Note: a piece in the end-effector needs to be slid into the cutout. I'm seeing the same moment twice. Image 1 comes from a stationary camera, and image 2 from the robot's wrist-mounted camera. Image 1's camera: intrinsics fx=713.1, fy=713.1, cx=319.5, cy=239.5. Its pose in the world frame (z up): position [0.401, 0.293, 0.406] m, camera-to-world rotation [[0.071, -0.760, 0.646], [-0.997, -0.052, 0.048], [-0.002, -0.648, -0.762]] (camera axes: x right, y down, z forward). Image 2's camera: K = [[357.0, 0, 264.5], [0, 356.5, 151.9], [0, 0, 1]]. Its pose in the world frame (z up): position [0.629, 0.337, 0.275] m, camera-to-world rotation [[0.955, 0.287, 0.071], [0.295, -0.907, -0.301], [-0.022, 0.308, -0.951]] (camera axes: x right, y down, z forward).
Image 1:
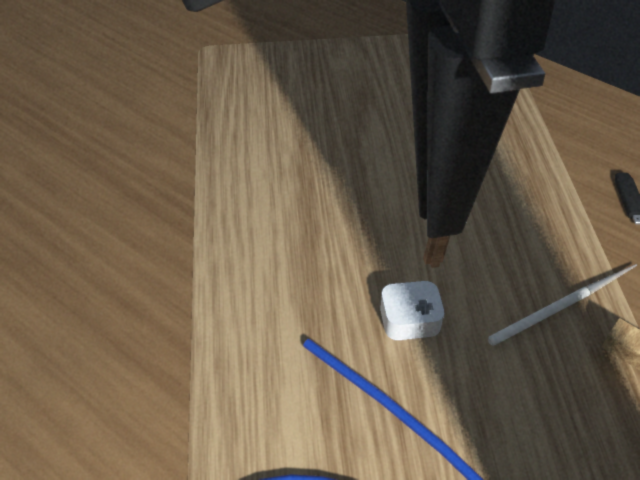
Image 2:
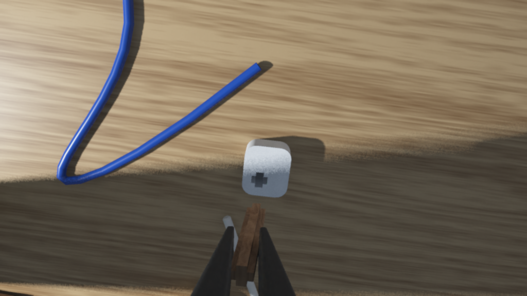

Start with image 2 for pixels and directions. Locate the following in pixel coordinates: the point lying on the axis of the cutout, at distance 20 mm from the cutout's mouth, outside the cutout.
(258, 192)
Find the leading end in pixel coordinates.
(256, 211)
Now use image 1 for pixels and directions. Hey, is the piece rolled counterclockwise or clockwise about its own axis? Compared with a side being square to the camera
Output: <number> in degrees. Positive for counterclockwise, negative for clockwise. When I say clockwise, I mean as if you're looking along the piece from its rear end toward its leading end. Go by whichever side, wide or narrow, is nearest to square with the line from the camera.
28
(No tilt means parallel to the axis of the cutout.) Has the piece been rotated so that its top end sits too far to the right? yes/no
yes
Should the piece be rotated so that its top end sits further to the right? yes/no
no
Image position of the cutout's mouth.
(424, 306)
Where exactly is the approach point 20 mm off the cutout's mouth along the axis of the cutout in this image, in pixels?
(428, 286)
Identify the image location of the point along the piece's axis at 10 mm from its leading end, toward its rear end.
(435, 249)
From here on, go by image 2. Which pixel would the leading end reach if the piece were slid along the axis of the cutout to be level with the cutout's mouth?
(259, 180)
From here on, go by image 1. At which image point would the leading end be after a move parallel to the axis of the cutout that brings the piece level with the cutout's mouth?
(424, 306)
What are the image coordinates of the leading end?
(432, 260)
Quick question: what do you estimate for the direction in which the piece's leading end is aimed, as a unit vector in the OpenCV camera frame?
[-0.03, 0.60, 0.80]
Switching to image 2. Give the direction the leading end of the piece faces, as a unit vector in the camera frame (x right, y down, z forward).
[0.09, -0.33, 0.94]
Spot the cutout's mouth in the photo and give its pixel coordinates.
(259, 180)
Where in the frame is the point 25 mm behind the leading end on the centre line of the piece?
(250, 237)
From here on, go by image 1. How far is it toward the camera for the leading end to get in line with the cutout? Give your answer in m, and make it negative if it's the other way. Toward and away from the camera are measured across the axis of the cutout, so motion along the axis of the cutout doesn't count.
0.000
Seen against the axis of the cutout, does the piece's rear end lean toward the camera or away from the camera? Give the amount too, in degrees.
3 deg toward
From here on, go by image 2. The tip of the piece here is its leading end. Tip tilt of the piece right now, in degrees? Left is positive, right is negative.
-4°
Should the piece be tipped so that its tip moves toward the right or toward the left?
Its tip should move toward the left.
